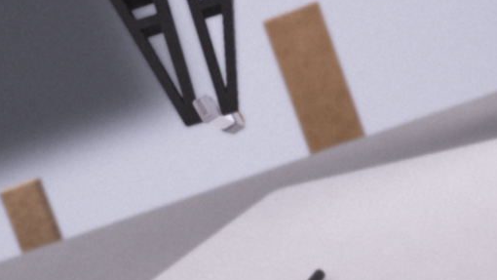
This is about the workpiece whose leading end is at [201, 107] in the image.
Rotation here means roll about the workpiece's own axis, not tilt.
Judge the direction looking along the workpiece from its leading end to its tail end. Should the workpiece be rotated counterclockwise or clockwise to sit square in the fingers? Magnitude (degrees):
13° clockwise
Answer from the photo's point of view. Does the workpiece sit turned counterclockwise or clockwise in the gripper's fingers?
Counterclockwise
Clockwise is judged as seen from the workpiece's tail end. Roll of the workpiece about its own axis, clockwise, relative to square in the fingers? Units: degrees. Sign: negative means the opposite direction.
13
